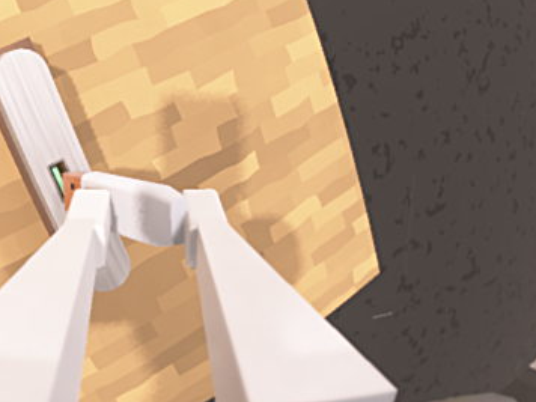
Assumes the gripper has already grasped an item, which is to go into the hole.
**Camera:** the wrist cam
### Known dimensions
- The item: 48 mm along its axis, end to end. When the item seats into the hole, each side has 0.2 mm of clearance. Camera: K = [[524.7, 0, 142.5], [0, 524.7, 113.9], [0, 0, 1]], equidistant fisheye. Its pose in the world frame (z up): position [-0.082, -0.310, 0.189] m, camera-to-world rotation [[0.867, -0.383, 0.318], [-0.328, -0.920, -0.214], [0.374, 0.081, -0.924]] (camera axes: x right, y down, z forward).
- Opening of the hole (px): (63, 181)
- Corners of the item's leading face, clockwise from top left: (61, 173), (74, 170), (76, 209), (64, 211)
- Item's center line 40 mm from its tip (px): (156, 214)
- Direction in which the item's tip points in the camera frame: [-0.64, -0.03, 0.77]
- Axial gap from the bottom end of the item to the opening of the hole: 0.0034 m
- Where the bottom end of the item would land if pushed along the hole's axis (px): (66, 188)
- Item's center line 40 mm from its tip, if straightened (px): (111, 228)
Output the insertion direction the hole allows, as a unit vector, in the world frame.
[0.00, 0.00, -1.00]
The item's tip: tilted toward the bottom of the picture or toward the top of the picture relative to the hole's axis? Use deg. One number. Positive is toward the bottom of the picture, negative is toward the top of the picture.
2
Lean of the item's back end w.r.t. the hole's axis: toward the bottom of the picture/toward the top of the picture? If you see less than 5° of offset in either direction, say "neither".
neither
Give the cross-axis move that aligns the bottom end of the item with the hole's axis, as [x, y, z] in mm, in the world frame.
[0.0, 2.6, 0.0]
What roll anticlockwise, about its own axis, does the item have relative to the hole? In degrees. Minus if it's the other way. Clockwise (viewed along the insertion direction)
-21
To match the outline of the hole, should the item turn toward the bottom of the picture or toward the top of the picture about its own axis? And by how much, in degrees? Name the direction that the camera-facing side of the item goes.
Down, 21°
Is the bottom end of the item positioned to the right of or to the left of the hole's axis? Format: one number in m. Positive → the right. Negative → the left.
0.0009
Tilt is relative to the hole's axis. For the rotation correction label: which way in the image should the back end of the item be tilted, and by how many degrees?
Left, 18°
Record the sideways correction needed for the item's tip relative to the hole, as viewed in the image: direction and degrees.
Right, 18°
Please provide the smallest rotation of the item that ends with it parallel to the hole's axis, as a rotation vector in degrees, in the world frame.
[-4, -18, 0]
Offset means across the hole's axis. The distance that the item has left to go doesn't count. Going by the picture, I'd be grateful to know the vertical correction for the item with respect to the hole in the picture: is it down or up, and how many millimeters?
Up, 2.5 mm
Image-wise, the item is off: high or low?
Low
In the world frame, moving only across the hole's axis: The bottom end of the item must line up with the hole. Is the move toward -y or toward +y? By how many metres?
+y, 0.0026 m
